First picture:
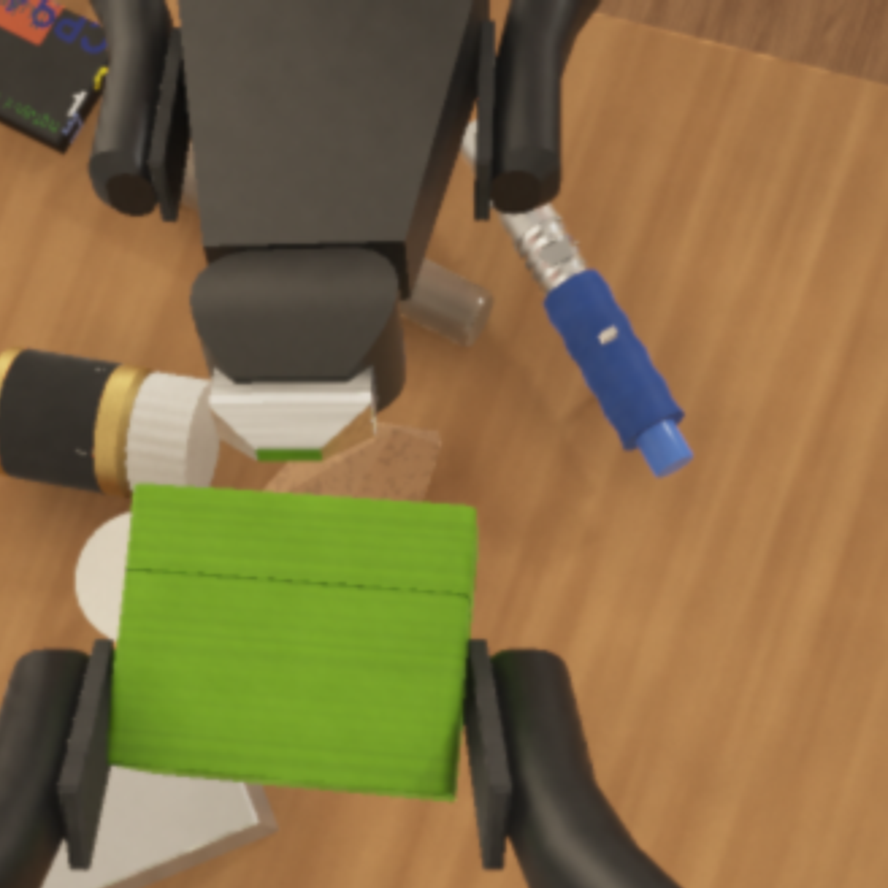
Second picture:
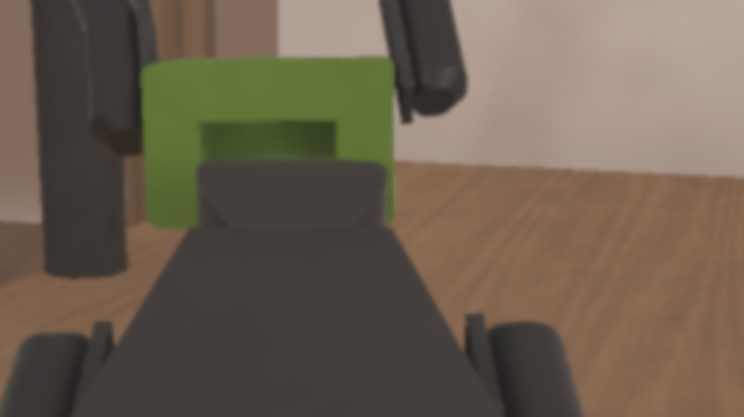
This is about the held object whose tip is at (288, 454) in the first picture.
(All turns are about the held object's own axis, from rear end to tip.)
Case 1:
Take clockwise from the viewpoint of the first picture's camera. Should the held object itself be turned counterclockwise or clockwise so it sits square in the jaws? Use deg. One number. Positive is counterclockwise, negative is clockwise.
-2

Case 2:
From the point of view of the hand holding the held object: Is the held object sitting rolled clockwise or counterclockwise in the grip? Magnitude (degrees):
2° clockwise

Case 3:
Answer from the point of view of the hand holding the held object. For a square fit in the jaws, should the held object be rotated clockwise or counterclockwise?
Counterclockwise
